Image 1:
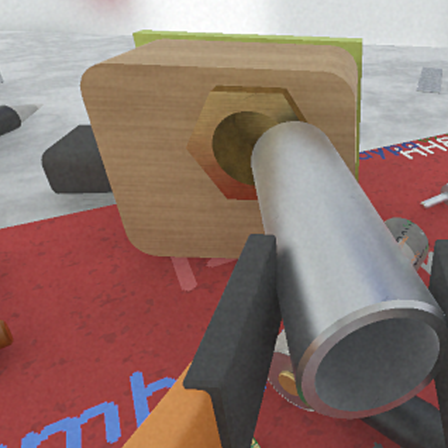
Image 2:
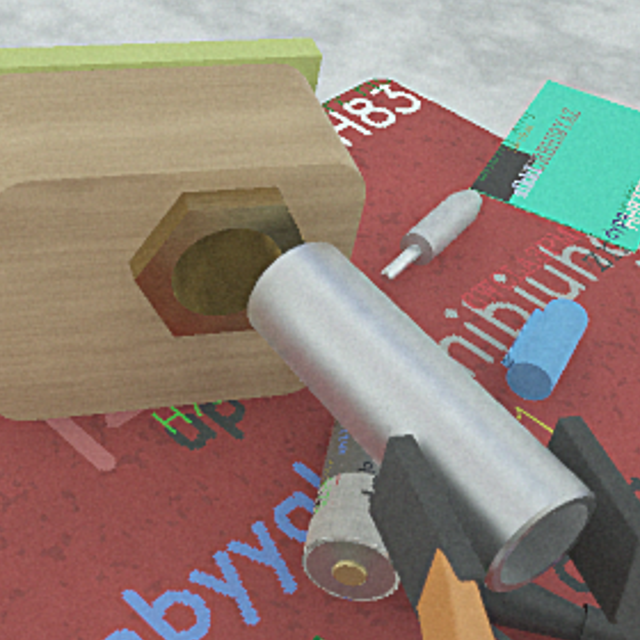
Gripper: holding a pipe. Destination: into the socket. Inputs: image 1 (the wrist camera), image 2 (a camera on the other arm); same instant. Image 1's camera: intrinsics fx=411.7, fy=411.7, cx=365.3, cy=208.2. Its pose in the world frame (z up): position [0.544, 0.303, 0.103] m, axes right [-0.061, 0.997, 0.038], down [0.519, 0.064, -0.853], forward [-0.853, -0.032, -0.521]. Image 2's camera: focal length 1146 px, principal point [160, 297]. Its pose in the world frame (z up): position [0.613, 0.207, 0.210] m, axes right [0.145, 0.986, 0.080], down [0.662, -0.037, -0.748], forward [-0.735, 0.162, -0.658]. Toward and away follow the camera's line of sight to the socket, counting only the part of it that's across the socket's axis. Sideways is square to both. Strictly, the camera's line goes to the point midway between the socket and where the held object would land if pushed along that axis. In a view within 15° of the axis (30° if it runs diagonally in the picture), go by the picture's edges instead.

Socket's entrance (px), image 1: [252, 150]
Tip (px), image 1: [294, 161]
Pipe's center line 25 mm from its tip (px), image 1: [310, 201]
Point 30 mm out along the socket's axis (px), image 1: [225, 198]
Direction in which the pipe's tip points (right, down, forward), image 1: [-0.31, -0.49, 0.81]
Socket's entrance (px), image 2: [227, 273]
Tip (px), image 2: [295, 288]
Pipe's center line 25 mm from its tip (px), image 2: [365, 360]
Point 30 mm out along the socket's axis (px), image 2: [264, 369]
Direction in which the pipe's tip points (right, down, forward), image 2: [-0.50, -0.59, 0.63]
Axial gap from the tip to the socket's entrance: 6.6 mm
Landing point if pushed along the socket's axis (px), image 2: [286, 269]
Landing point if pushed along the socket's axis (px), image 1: [297, 152]
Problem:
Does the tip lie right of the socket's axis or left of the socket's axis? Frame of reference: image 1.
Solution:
Right
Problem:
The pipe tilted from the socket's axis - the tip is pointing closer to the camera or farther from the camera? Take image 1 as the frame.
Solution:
Farther
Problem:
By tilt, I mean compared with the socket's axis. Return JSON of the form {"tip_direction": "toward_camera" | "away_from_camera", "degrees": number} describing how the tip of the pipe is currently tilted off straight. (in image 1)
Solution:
{"tip_direction": "away_from_camera", "degrees": 9}
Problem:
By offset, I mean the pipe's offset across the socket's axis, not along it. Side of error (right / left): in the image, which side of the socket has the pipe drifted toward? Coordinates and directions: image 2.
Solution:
Right
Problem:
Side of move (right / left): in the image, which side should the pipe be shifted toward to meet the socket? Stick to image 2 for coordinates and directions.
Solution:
Left
